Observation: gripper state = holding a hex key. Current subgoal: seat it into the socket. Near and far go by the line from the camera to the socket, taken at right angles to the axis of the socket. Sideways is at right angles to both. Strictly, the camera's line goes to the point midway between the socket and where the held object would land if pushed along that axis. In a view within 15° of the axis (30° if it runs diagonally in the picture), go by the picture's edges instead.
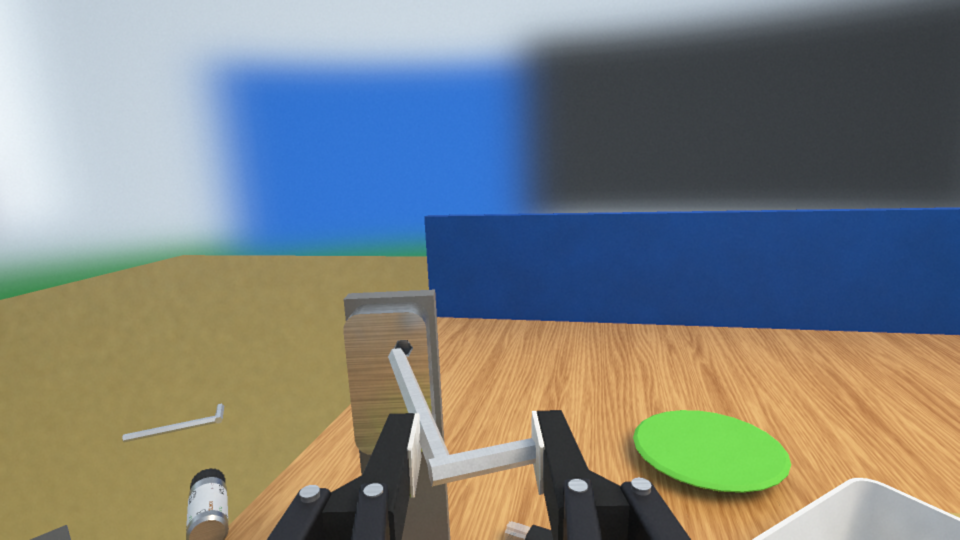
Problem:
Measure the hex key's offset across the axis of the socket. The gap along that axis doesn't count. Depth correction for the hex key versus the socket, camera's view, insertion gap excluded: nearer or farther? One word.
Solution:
farther
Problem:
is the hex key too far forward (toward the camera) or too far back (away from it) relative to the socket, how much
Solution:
too far forward, 4.5 mm
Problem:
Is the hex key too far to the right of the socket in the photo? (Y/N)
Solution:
N
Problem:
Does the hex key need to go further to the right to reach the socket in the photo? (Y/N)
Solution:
Y
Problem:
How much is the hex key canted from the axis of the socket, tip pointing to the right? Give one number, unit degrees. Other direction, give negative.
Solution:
-17.2
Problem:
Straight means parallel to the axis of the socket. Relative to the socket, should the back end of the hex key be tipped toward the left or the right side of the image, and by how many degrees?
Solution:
Toward the left side, 17.2 degrees
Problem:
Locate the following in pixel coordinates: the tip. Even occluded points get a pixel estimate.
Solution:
[396, 355]
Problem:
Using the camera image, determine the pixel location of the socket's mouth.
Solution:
[403, 348]
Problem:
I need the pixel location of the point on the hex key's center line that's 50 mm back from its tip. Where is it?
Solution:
[420, 414]
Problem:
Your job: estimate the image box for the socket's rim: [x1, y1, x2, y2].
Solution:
[395, 341, 411, 355]
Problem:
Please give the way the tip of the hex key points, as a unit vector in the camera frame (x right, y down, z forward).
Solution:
[-0.31, -0.25, 0.92]
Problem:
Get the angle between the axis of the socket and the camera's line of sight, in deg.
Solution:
22.4°
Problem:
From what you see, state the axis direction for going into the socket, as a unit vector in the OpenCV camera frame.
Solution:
[-0.02, -0.22, 0.98]
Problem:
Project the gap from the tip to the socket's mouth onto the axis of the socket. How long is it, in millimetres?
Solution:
20.6 mm
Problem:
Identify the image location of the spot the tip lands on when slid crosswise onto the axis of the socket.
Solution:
[397, 365]
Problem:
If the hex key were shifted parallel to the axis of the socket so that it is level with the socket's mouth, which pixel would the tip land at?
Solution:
[402, 338]
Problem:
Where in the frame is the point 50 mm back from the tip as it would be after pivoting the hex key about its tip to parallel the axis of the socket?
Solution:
[375, 411]
